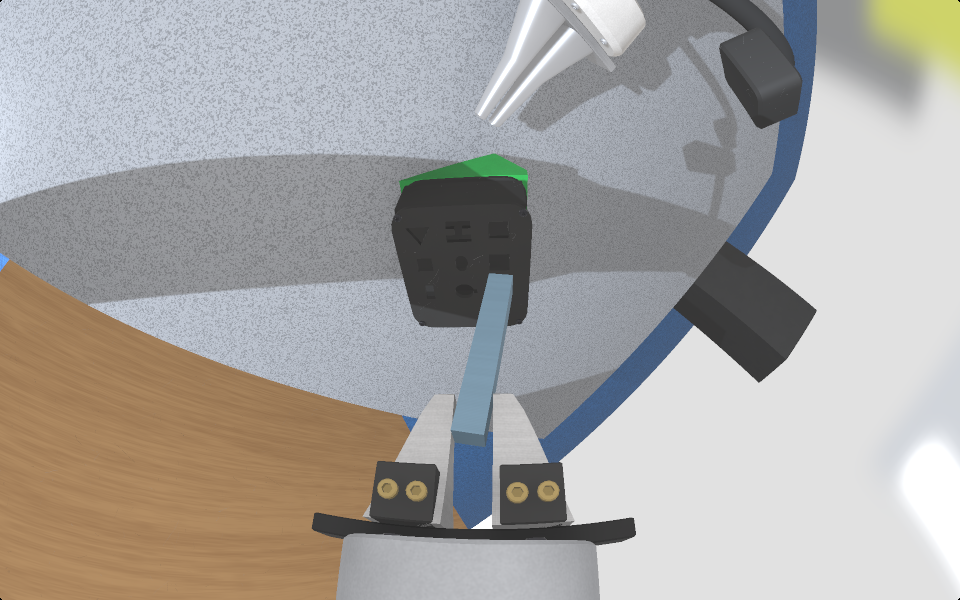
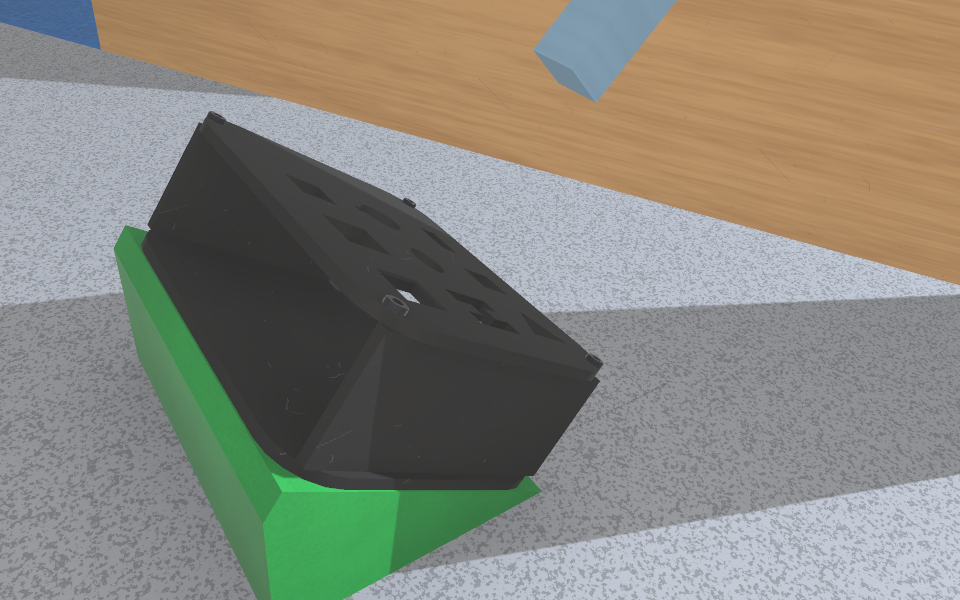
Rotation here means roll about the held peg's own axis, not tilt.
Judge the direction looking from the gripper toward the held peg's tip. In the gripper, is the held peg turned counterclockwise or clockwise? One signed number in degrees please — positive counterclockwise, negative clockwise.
0.0
